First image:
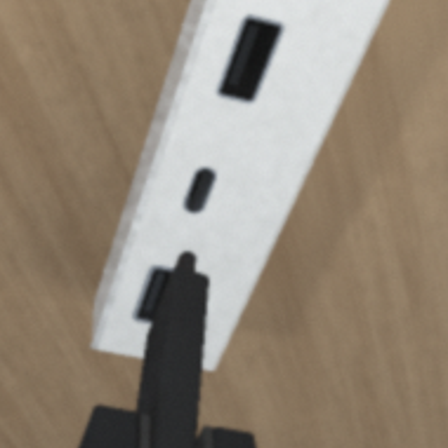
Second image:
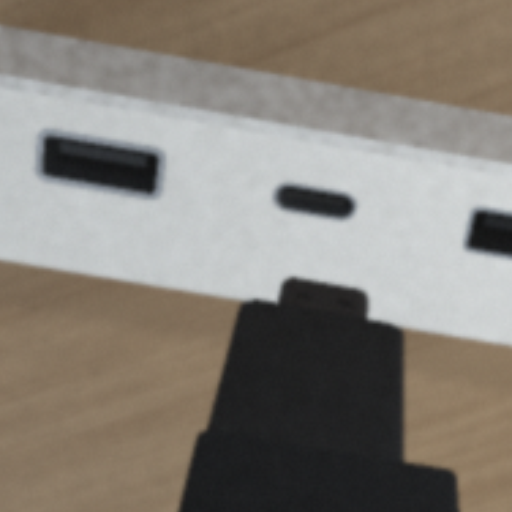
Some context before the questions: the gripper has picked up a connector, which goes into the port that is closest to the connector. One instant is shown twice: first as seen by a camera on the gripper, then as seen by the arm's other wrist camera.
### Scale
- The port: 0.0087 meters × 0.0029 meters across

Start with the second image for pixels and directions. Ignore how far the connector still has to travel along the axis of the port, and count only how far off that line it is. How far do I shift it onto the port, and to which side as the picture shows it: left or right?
2.5 mm to the left

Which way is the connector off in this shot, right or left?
It's off to the right.

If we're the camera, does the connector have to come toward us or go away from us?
away from us

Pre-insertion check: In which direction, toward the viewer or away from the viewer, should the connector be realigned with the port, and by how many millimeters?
Away from the viewer, 3.9 mm

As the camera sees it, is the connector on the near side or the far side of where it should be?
the near side

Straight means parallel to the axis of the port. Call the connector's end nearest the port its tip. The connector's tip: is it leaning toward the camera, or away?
away

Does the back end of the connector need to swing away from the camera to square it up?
Yes

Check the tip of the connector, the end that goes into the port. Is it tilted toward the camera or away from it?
Away from it
